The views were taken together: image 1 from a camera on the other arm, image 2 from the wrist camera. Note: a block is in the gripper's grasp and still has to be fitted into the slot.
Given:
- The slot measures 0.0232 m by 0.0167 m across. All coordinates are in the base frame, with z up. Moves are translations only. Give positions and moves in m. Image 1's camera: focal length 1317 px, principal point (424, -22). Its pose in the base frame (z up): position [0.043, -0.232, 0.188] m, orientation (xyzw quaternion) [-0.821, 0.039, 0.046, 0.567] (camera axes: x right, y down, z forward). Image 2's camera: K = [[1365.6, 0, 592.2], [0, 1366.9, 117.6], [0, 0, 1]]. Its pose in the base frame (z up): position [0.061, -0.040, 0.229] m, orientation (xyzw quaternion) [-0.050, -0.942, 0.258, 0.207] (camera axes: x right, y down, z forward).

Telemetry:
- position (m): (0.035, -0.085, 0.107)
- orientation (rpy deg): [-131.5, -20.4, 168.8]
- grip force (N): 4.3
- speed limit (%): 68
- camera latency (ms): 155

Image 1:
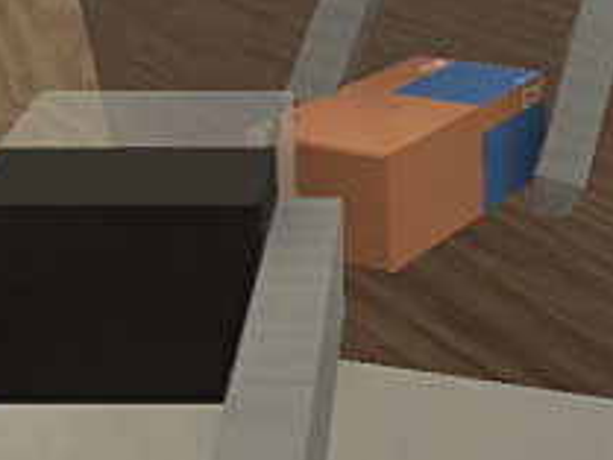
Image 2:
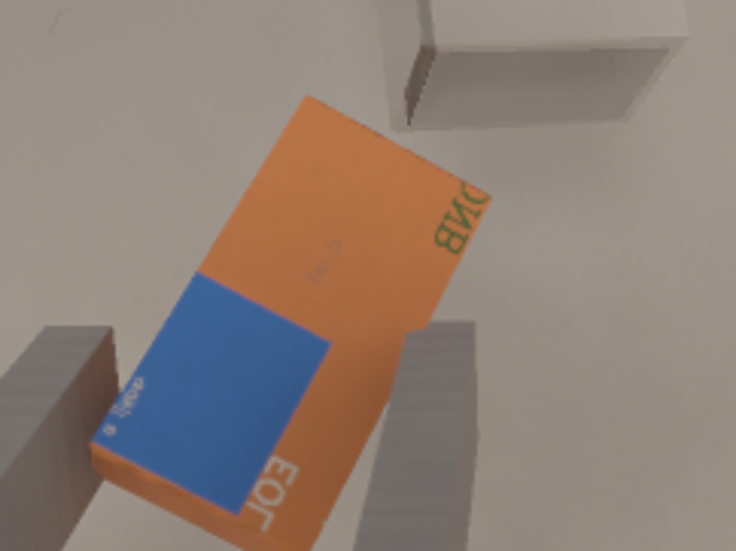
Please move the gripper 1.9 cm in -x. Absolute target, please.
(0.016, -0.085, 0.107)

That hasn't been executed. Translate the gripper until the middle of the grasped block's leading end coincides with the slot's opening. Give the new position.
(0.021, -0.090, 0.115)
